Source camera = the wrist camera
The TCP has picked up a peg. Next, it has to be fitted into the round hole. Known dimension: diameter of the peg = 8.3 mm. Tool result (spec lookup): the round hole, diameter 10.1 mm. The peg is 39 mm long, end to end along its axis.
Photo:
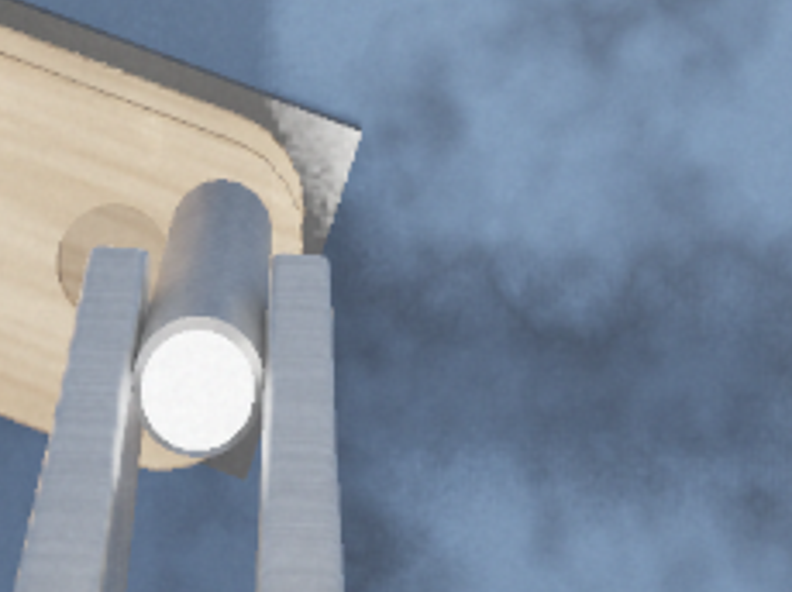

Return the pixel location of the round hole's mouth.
[113, 263]

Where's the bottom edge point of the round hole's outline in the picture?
[112, 323]

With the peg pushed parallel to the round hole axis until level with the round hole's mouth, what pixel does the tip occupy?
[230, 190]

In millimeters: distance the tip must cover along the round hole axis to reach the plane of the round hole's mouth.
Unclear from nearly end-on: probably 4 to 24 mm. A side view would settle it.

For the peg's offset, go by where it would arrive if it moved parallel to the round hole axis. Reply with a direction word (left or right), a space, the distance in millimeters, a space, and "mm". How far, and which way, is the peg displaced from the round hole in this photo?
right 10 mm

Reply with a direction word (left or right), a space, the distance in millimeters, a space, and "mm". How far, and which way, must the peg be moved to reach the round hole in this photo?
left 10 mm

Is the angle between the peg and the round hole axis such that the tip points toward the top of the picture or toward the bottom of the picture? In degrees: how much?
2° up

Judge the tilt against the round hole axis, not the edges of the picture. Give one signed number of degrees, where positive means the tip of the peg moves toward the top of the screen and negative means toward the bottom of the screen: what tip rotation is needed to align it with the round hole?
-2

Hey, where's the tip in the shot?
[221, 230]

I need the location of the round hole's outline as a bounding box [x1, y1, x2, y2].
[56, 203, 170, 323]

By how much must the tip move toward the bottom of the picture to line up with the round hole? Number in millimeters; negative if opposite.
+6

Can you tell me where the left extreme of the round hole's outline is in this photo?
[56, 263]

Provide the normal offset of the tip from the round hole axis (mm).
12
